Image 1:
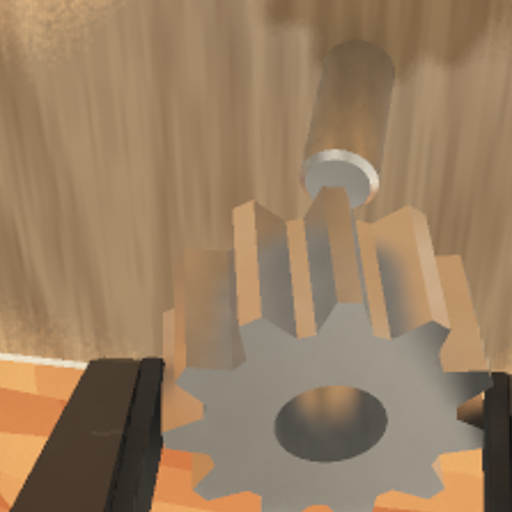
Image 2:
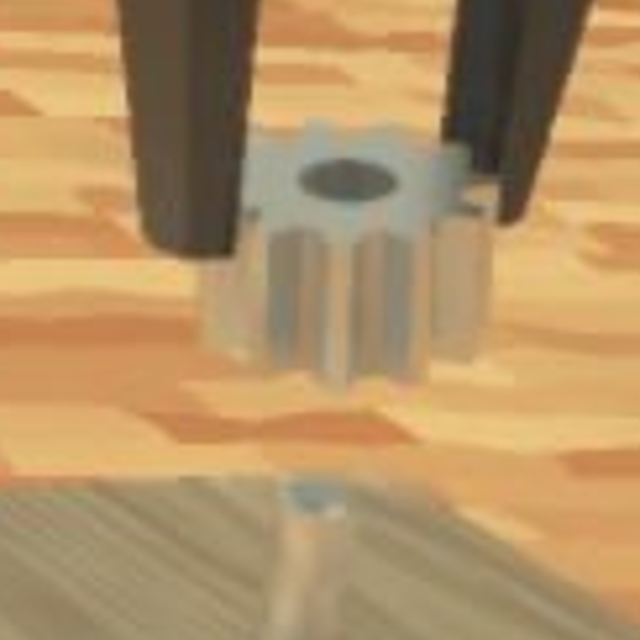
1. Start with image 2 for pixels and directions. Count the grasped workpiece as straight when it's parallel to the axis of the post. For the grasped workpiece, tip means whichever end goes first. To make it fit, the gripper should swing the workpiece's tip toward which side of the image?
Left

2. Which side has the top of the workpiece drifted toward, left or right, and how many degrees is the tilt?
Left, 7°

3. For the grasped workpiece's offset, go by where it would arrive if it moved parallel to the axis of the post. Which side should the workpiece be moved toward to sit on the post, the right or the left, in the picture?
right

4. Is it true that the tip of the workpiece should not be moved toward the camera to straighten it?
No

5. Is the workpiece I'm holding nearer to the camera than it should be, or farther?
It's farther than it should be.
